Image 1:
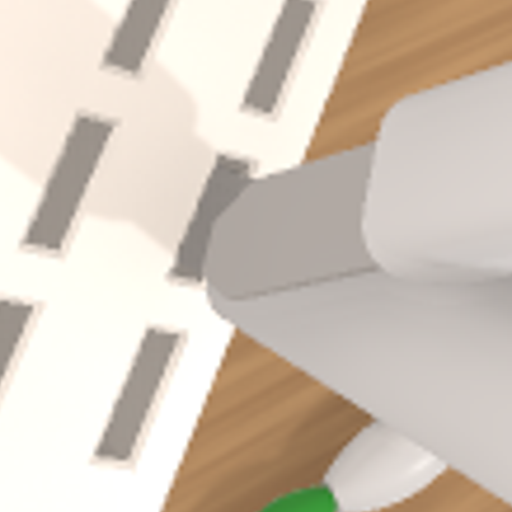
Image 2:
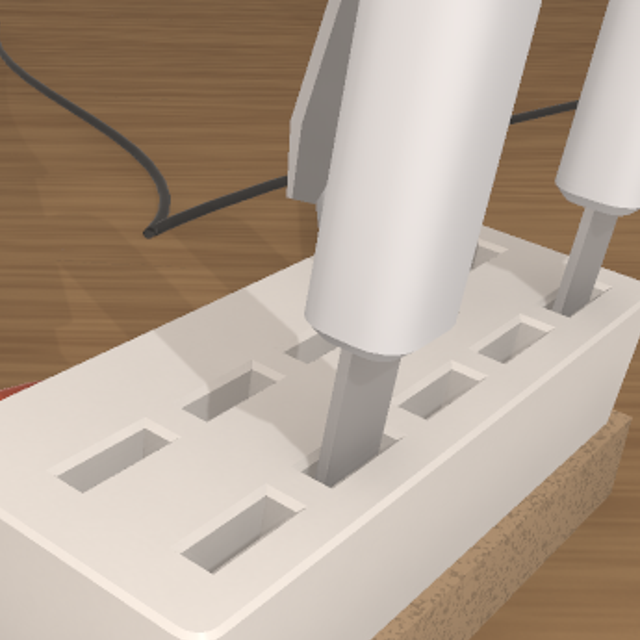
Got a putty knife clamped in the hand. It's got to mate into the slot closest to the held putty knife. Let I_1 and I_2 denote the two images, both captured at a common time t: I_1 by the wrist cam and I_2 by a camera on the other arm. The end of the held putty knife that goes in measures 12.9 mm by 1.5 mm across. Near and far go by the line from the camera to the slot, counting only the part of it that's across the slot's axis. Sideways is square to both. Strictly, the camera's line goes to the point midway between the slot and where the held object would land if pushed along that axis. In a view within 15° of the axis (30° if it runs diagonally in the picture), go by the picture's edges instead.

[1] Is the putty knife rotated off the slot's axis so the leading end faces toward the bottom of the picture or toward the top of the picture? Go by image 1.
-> Down

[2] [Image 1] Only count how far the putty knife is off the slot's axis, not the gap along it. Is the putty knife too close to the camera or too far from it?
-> Too far

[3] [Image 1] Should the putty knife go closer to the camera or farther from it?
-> Closer

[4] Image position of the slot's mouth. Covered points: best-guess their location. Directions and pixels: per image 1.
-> x=72, y=184

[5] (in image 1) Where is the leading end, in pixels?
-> x=210, y=249

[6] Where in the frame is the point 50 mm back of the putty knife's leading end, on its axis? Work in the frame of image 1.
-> x=473, y=178

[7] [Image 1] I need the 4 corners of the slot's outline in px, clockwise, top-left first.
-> x=82, y=117, x=116, y=126, x=61, y=252, x=25, y=244

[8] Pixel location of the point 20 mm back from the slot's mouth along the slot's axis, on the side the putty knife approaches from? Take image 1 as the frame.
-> x=131, y=219

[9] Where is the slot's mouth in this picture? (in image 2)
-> x=230, y=389

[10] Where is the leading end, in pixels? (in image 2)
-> x=301, y=200

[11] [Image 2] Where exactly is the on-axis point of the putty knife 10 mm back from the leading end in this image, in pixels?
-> x=329, y=114

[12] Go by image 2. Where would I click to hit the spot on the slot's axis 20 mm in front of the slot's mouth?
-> x=249, y=251

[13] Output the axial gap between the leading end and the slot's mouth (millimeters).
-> 28.6 mm

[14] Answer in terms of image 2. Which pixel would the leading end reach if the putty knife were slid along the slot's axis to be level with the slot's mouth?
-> x=267, y=408

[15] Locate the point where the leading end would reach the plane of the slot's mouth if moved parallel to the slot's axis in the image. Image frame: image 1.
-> x=119, y=196
